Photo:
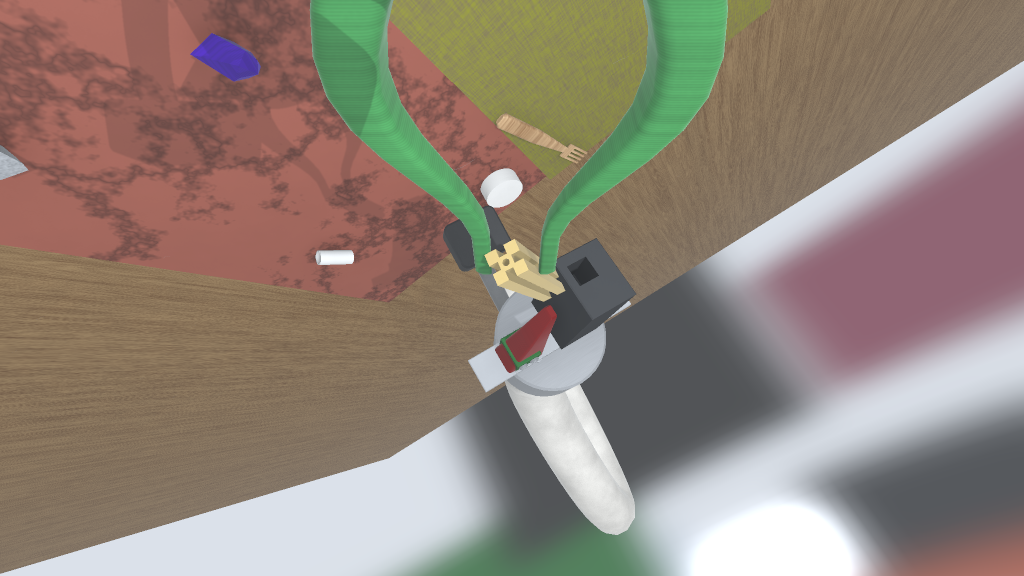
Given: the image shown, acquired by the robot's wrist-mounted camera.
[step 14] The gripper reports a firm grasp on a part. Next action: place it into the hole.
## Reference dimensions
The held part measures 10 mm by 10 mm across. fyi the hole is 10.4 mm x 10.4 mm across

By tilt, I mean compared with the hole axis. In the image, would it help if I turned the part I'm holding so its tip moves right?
No

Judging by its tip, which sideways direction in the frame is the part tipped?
Right

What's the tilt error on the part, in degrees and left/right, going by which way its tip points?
24.5° right

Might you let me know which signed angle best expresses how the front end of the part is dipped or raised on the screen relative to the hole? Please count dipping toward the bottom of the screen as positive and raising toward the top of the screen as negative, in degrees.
-13.7°

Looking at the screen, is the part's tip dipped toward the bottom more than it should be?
No

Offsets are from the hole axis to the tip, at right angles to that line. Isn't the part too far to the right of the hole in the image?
No

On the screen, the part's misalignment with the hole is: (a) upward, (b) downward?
(b) downward

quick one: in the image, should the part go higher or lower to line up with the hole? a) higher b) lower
a

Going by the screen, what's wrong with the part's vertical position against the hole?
It's low

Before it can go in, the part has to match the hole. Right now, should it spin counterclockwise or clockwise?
counterclockwise

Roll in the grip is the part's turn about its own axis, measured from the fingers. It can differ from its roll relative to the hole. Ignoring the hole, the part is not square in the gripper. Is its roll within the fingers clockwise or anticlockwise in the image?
Anticlockwise
